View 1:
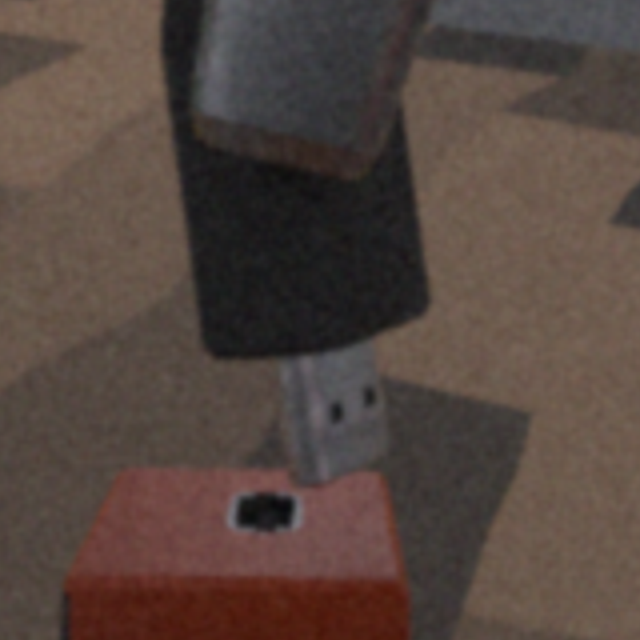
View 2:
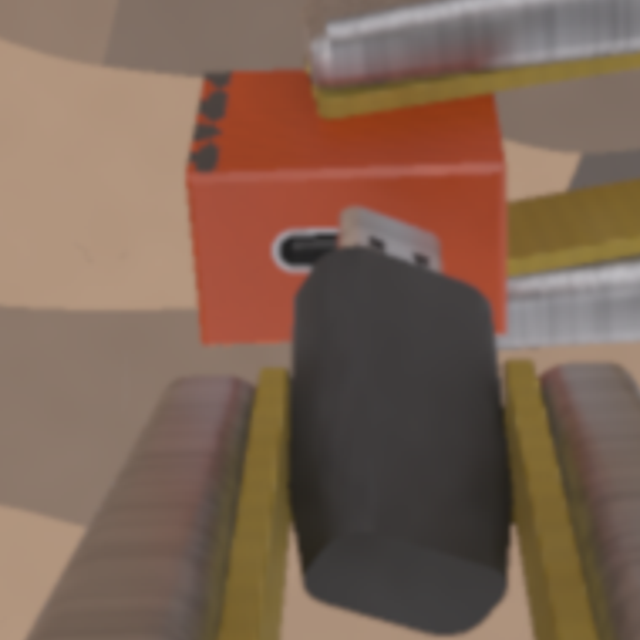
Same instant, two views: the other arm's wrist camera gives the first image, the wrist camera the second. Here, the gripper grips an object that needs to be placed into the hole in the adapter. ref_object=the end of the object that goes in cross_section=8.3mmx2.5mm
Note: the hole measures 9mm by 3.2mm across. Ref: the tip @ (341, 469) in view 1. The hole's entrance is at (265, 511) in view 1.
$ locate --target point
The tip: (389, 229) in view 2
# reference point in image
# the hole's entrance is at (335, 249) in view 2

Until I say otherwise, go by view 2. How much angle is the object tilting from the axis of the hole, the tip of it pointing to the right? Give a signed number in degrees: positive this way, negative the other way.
-1
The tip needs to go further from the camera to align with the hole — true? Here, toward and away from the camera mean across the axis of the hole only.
yes
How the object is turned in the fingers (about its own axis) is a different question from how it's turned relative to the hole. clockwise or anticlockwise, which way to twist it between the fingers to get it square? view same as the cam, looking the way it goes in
anticlockwise
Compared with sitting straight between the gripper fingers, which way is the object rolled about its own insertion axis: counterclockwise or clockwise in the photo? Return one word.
clockwise
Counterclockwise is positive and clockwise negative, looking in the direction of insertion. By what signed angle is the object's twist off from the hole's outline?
-29°
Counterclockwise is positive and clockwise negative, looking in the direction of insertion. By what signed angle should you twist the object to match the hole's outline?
+29°
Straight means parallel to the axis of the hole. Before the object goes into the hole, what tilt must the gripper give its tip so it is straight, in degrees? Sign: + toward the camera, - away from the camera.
-9°
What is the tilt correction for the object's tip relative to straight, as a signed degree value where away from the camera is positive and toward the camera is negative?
+9°
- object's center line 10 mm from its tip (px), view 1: (313, 277)
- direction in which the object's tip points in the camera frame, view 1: [0.14, 0.99, -0.01]
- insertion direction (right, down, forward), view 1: [-0.01, 1.00, -0.02]
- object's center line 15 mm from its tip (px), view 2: (397, 394)
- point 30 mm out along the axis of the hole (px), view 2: (328, 565)
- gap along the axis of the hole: 3.3 mm
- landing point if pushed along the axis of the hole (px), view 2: (388, 204)
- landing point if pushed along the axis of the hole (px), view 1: (340, 532)
